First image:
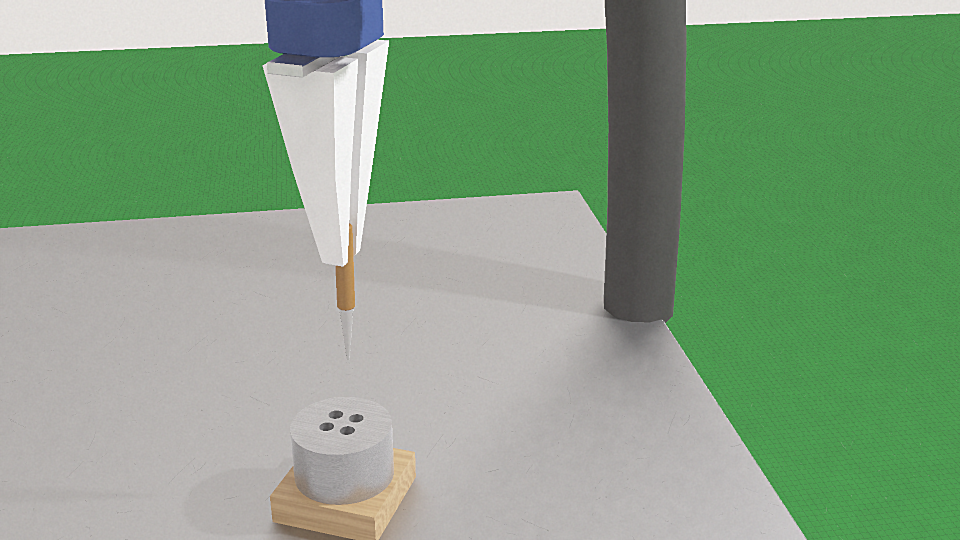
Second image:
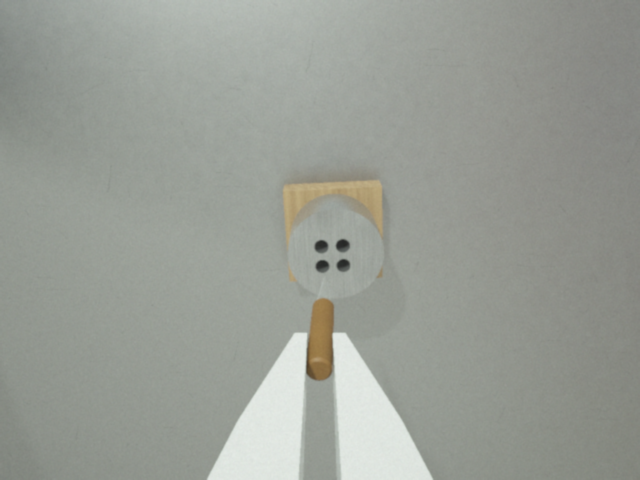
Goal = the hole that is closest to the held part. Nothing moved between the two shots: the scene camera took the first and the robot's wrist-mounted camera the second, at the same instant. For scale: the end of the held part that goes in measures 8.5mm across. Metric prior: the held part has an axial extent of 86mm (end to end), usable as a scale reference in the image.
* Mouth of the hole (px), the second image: (321, 246)
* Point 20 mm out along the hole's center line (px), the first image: (354, 390)
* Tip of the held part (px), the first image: (348, 359)
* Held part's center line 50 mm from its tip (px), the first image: (345, 283)
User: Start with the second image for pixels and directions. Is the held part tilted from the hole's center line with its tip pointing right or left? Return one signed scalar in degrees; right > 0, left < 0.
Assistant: 2
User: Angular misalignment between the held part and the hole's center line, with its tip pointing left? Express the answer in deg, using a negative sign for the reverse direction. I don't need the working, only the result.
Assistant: -2
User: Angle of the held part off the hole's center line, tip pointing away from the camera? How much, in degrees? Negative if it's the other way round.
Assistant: 0
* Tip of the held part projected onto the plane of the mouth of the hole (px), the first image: (352, 419)
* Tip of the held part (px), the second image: (325, 277)
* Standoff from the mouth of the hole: 42.9 mm
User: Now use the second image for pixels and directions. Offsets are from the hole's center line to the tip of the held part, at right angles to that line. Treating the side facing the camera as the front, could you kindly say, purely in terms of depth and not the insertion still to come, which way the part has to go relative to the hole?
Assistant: Toward the front
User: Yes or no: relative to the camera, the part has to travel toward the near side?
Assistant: Yes
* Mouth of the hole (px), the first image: (356, 418)
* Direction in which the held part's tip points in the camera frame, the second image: [0.04, -0.34, 0.94]
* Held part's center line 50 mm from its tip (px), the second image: (322, 323)
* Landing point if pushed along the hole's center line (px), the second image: (324, 249)
